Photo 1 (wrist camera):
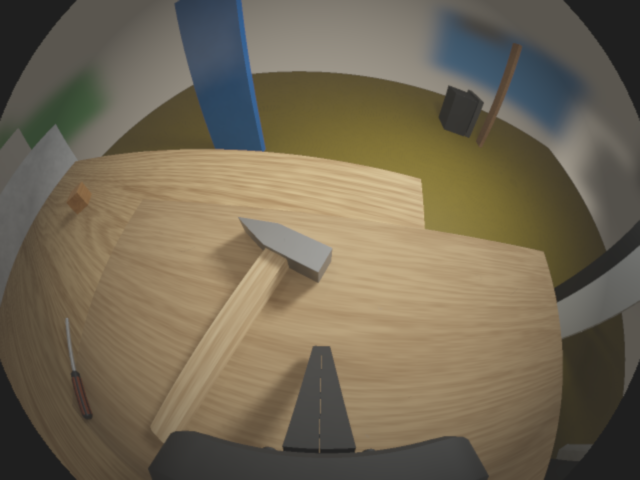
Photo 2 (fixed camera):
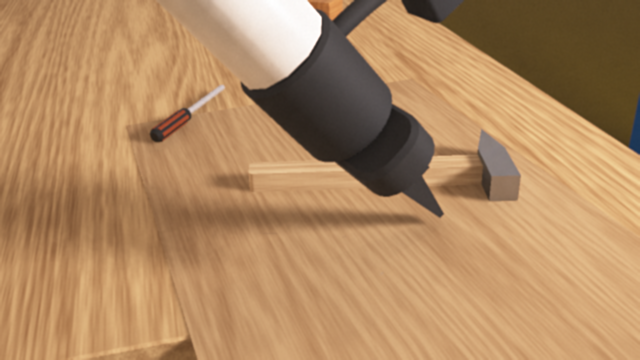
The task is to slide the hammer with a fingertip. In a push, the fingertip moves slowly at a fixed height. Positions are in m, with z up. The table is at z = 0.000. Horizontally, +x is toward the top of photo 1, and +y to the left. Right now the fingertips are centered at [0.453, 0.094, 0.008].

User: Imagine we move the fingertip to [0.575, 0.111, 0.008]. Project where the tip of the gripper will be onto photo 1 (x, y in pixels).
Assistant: [304, 217]

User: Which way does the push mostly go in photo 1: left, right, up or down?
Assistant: up

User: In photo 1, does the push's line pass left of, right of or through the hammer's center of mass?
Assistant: Right of it

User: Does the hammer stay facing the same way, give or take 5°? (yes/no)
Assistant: no
